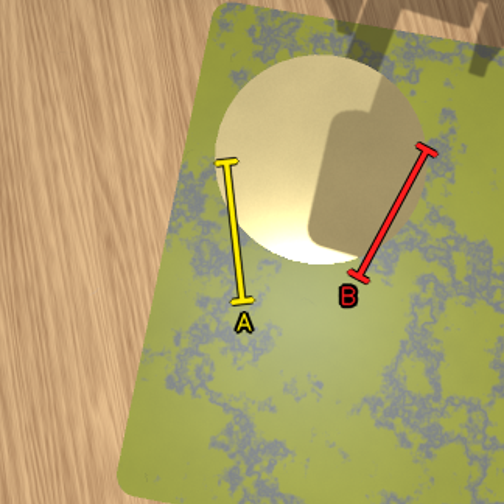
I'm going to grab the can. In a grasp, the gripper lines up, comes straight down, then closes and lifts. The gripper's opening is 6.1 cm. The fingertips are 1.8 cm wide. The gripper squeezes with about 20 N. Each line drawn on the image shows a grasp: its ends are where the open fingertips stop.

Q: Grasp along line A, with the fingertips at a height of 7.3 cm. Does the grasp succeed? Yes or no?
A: No
